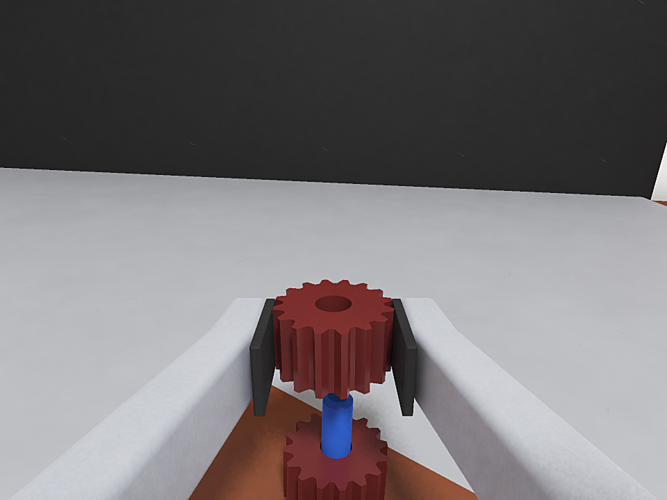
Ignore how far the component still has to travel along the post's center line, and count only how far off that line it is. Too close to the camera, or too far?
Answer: Too close.
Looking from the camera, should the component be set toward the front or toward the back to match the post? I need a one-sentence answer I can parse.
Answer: It should be set toward the back.
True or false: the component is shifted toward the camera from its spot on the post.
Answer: True
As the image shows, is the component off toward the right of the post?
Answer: No
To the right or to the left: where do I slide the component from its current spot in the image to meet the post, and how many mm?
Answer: To the right, 1.7 mm
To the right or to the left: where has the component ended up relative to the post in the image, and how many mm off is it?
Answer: To the left, 1.7 mm
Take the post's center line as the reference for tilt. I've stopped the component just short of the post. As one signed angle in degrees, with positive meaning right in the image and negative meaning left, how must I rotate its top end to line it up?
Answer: 2°
